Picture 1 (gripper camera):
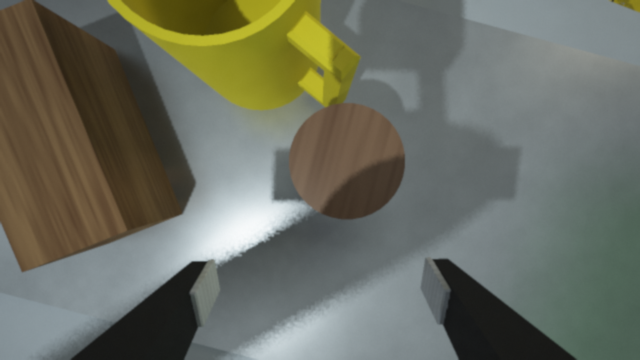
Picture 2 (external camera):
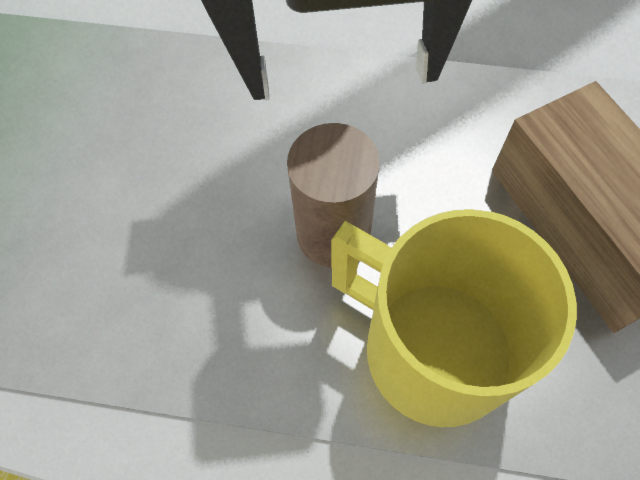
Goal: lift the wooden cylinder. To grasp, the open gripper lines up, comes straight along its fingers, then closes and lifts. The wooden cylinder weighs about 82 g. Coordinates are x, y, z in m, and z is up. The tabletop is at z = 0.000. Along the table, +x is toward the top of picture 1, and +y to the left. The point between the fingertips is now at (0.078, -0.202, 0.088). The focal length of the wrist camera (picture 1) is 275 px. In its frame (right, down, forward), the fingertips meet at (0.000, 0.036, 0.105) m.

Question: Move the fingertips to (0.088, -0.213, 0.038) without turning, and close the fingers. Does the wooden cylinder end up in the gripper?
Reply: No
